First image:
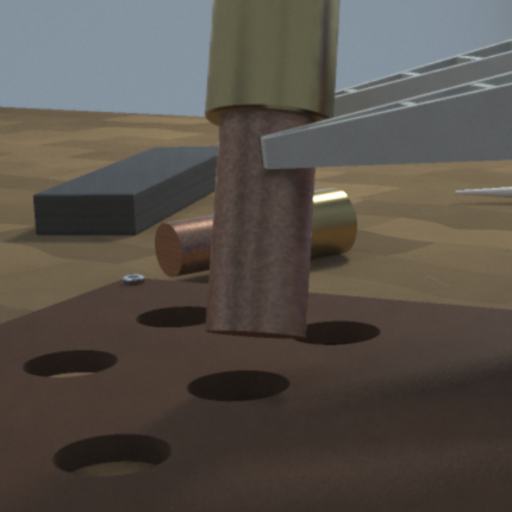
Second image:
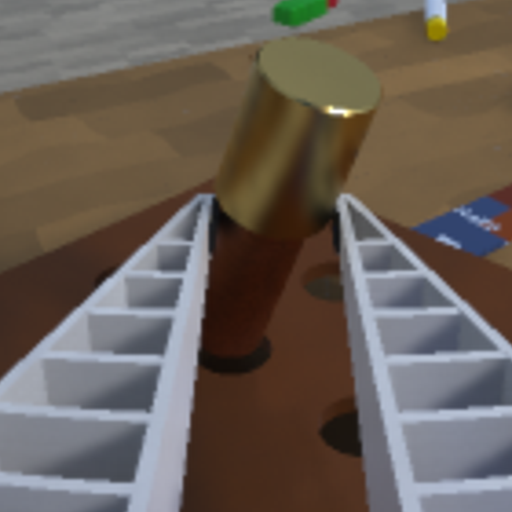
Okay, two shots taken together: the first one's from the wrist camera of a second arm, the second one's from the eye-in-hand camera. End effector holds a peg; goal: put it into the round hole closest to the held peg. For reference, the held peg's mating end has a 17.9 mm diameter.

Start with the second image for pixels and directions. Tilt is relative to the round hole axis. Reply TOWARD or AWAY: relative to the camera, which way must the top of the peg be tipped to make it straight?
AWAY
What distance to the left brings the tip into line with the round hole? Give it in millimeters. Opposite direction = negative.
-1.7
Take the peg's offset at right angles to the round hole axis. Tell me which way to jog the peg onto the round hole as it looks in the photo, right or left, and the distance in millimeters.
Right, 1.7 millimeters
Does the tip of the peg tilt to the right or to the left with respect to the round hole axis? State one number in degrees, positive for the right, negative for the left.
-15.5
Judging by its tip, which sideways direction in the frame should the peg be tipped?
Right
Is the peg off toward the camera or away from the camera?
toward the camera
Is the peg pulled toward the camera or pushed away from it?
pulled
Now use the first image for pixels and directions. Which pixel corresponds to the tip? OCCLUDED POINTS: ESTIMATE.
(255, 334)
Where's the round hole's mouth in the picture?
(238, 385)
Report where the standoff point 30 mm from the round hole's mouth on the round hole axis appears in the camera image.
(229, 221)
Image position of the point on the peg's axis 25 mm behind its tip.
(264, 196)
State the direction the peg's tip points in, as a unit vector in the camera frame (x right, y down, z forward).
[-0.07, 0.99, -0.14]
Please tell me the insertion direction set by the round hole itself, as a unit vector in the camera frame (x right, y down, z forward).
[0.06, 0.98, 0.17]
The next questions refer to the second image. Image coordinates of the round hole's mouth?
(231, 348)
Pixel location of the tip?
(223, 326)
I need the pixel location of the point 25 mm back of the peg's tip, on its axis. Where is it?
(253, 248)
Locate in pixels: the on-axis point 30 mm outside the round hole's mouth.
(228, 241)
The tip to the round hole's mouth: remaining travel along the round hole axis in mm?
9.4 mm
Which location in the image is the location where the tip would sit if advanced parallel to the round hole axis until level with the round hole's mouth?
(225, 357)
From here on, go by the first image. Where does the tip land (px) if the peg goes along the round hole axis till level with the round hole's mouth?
(258, 385)
